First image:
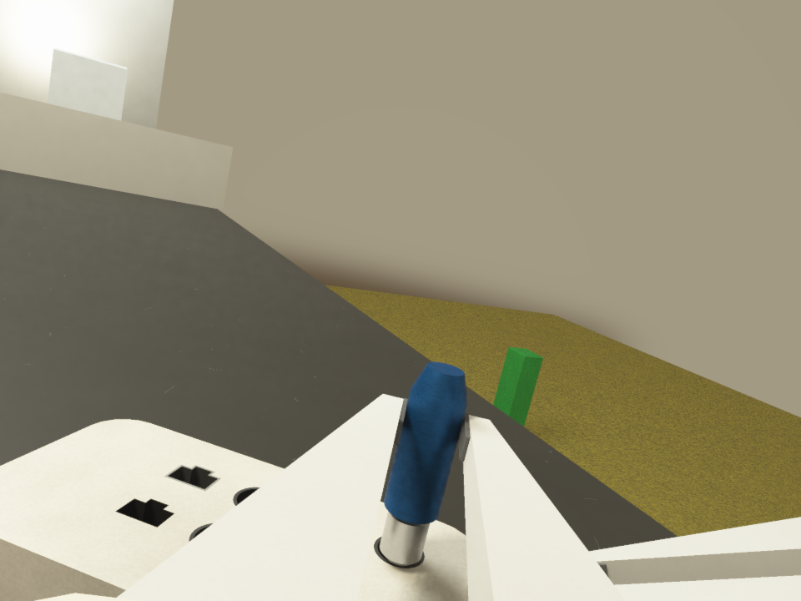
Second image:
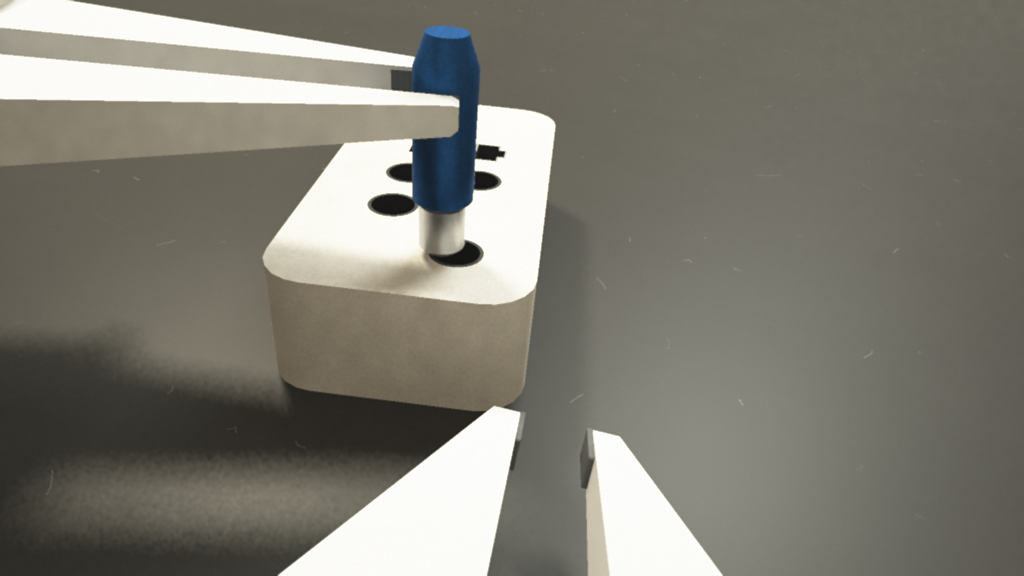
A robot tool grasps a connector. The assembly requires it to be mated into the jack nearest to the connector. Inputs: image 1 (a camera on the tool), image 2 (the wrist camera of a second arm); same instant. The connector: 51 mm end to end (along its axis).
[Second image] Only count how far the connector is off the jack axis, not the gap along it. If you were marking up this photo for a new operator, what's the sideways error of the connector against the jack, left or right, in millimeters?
Left, 3.7 mm
